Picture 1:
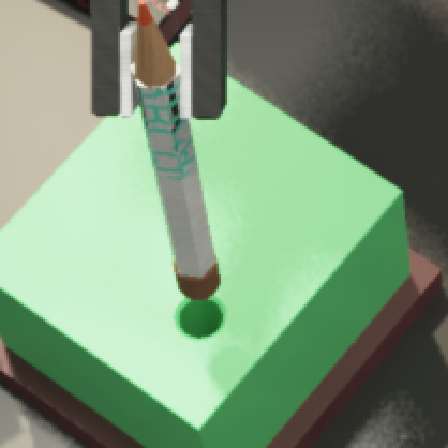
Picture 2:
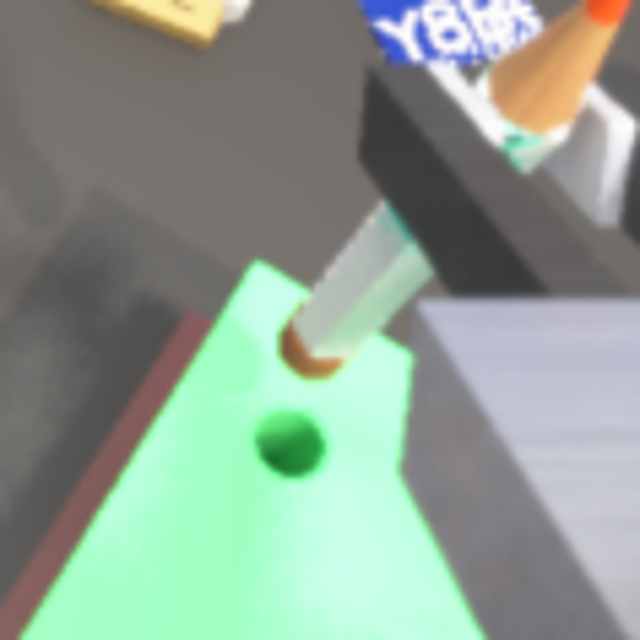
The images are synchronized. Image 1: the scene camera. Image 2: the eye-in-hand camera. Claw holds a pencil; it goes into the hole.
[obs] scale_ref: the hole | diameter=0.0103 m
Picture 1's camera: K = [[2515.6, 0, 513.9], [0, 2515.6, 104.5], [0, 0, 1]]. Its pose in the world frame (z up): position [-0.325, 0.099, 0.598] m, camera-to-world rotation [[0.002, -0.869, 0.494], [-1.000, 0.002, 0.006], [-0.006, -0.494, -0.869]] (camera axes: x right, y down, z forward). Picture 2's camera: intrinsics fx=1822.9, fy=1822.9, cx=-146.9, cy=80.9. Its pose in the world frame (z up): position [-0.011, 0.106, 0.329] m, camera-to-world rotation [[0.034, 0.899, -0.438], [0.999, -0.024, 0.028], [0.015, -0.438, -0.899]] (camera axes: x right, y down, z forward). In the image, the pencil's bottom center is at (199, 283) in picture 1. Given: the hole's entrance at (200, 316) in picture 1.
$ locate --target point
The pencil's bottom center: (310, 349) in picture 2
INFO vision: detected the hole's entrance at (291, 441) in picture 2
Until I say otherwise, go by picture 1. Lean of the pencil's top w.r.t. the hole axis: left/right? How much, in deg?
right, 2°
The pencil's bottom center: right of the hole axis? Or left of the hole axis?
right
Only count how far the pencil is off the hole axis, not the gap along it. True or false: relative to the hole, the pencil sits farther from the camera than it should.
False
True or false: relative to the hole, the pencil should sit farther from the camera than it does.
True
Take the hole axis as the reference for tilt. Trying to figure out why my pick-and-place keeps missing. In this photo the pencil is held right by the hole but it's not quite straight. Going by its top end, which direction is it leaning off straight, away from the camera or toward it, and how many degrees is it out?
Away from the camera, 2°
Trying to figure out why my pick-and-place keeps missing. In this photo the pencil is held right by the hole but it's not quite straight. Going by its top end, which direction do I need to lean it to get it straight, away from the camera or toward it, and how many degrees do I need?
Toward the camera, 2°
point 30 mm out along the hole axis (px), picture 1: (184, 259)
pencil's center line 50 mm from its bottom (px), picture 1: (175, 168)
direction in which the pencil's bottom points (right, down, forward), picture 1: [-0.01, 0.53, 0.85]
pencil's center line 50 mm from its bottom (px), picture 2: (415, 227)
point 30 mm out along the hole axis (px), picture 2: (343, 382)
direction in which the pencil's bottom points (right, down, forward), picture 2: [0.00, 0.40, 0.92]
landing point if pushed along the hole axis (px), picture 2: (263, 408)
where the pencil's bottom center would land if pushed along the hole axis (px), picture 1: (213, 336)
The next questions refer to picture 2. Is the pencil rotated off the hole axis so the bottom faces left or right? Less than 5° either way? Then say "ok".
ok
